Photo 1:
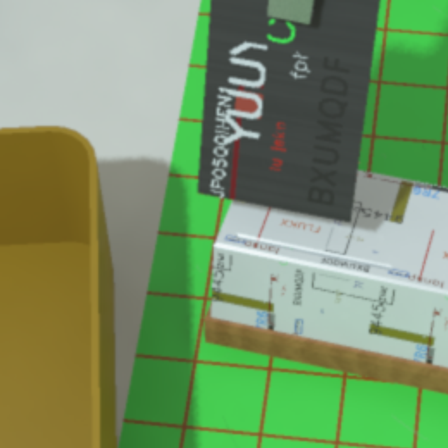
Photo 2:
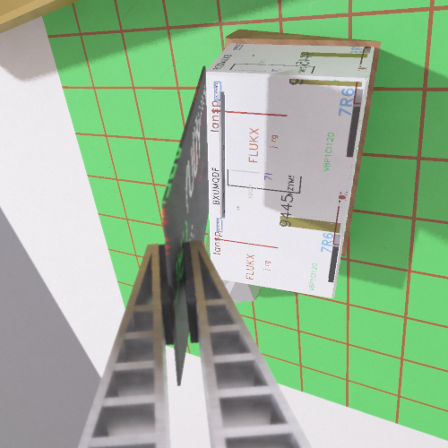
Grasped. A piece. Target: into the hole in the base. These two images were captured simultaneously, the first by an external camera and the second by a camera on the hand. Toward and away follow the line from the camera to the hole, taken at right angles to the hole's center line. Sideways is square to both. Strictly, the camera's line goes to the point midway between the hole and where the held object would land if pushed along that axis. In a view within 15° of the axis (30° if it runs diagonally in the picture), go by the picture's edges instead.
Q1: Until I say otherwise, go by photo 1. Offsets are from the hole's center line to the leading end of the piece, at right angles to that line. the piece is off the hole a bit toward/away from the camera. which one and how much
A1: away, 1.5 mm

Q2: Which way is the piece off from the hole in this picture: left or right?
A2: left

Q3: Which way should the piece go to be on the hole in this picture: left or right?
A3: right

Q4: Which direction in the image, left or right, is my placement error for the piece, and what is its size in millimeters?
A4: Left, 15.0 mm

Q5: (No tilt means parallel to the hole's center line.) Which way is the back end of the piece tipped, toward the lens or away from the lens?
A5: Away from the lens

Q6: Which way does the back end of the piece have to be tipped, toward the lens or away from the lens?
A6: Toward the lens
